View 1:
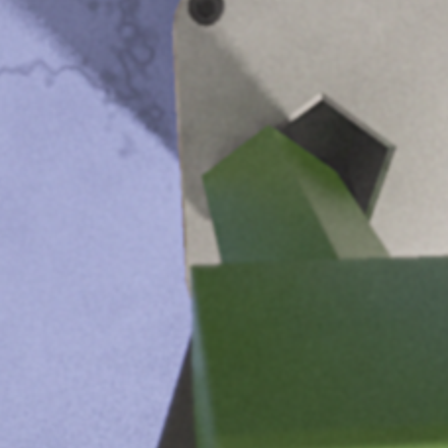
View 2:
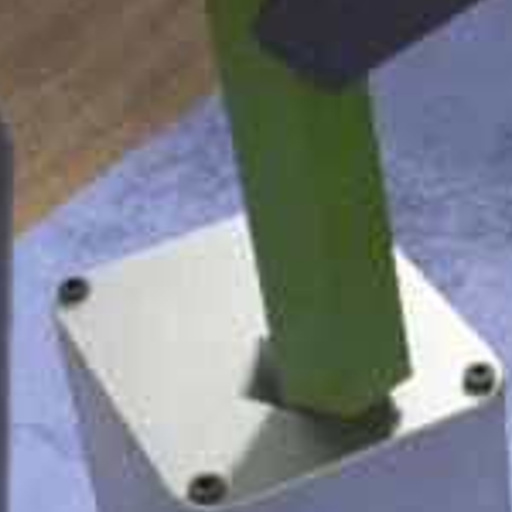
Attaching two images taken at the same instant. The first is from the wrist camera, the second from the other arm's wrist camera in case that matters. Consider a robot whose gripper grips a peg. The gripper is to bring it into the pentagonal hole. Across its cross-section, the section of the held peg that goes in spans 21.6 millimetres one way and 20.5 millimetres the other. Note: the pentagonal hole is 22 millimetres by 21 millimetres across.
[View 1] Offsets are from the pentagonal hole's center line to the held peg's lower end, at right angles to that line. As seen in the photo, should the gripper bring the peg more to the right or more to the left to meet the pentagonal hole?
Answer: It should bring it more to the right.
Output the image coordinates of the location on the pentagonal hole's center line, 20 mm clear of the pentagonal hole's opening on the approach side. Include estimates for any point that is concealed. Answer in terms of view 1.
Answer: x=326, y=205
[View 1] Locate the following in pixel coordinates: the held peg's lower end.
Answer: x=268, y=194
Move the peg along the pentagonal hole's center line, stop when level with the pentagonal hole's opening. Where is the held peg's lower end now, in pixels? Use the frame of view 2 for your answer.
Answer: x=346, y=391
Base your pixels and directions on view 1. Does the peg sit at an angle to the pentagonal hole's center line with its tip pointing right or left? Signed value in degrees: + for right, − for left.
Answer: -7
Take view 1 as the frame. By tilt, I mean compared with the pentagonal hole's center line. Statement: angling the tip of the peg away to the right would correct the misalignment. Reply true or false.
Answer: true
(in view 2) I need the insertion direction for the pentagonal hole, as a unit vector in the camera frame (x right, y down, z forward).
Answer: [0.07, 0.81, 0.58]
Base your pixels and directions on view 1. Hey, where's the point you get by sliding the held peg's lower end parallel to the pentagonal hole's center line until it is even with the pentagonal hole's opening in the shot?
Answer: x=268, y=189
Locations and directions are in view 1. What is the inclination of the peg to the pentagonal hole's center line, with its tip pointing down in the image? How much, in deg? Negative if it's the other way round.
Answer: 0
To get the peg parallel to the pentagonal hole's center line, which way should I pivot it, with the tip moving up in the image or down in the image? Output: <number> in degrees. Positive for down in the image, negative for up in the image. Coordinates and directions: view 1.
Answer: 0
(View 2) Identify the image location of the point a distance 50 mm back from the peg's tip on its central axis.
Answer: x=298, y=103
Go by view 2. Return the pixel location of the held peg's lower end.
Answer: x=345, y=377
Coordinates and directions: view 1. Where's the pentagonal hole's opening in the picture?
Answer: x=321, y=171
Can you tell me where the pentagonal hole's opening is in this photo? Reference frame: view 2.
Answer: x=308, y=368
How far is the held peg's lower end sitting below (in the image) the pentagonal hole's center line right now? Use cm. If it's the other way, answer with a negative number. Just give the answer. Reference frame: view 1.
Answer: 0.30
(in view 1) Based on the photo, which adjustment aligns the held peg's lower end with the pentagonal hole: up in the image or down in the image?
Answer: Up
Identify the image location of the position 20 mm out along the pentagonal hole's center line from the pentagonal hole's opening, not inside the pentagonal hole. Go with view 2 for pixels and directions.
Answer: x=295, y=273
